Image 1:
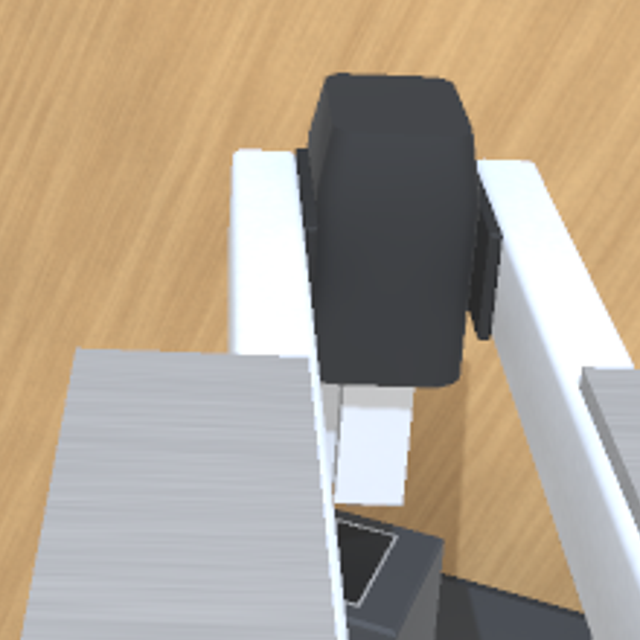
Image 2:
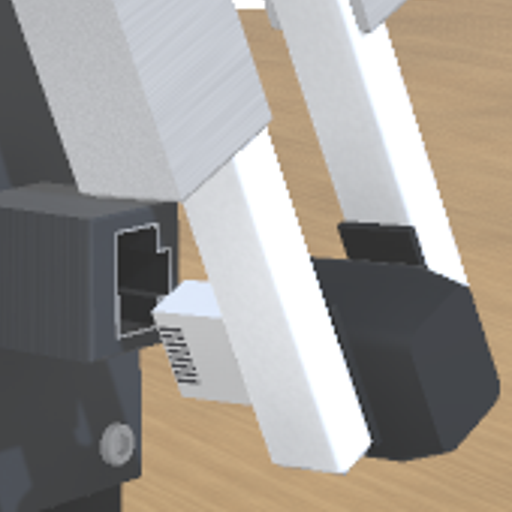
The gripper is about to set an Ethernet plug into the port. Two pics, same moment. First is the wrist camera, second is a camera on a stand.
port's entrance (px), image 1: (343, 559)
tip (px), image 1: (363, 470)
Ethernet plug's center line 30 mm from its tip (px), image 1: (387, 199)
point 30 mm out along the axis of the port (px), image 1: (365, 281)
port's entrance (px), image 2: (137, 280)
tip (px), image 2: (181, 337)
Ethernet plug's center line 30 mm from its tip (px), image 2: (385, 360)
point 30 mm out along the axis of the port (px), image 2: (339, 311)
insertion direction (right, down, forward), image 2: [-0.79, 0.03, 0.61]
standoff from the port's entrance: 7 mm
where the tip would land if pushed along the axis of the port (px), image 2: (139, 330)
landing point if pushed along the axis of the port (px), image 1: (358, 526)

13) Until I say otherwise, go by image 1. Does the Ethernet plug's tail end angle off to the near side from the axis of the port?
yes

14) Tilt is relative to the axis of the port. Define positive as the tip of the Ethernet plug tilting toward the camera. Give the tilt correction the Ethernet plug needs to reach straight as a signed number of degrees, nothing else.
3

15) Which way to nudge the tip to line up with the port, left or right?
left

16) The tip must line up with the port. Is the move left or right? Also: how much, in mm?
left, 1 mm

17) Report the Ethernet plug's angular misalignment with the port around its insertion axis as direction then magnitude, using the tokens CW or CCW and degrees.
CCW 23

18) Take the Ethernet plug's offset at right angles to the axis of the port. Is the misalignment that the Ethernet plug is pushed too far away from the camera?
Yes

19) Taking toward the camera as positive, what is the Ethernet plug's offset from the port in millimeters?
-6 mm

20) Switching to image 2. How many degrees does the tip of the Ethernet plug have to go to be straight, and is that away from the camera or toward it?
2°, toward the camera
